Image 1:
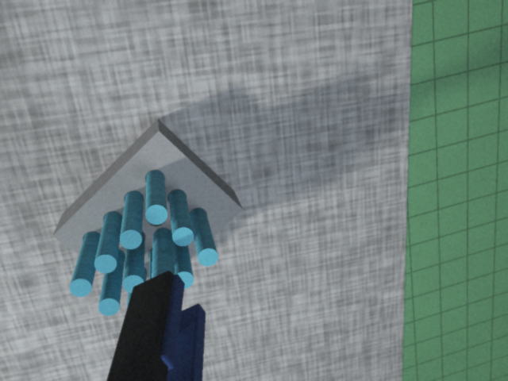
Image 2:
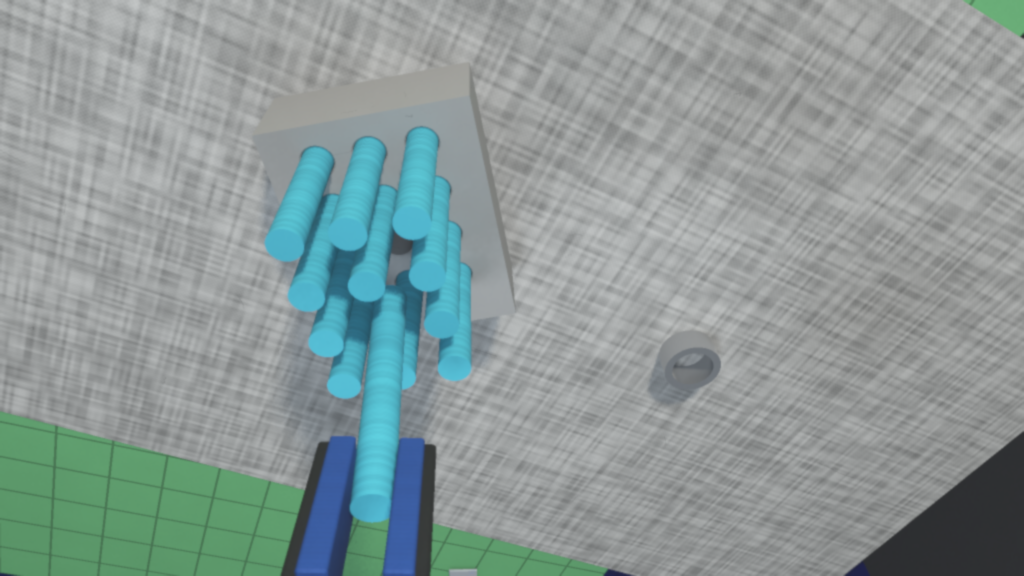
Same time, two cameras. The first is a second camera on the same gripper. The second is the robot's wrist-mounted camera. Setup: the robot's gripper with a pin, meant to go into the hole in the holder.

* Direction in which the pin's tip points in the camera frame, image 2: [-0.08, -0.58, 0.81]
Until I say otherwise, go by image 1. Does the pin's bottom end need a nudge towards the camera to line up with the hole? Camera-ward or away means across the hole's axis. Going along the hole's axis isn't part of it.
No
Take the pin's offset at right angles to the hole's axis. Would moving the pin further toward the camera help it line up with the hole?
No
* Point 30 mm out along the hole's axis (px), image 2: (389, 297)
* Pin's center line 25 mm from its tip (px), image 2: (386, 352)
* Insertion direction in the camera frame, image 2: [-0.05, -0.58, 0.81]
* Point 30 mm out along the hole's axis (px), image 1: (157, 243)
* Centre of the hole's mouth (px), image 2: (397, 243)
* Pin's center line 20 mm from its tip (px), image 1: (163, 254)
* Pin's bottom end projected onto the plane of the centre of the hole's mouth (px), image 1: (161, 215)
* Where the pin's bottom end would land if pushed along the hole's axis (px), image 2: (397, 251)
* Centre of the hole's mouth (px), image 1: (156, 218)
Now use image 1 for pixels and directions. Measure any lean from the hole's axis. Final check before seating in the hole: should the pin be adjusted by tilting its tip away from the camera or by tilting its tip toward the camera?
It should be adjusted by tilting its tip 1.9° toward the camera.
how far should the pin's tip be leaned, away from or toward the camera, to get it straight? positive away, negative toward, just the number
-1.9°
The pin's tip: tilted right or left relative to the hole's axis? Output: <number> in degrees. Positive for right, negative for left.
1.0
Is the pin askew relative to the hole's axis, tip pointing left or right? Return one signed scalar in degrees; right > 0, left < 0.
1.0
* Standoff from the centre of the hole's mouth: 25.9 mm
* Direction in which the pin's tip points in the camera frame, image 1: [-0.19, -0.33, 0.93]
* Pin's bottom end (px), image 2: (390, 297)
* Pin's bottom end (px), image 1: (162, 236)
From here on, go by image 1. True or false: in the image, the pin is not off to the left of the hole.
True
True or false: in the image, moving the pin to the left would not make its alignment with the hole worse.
True
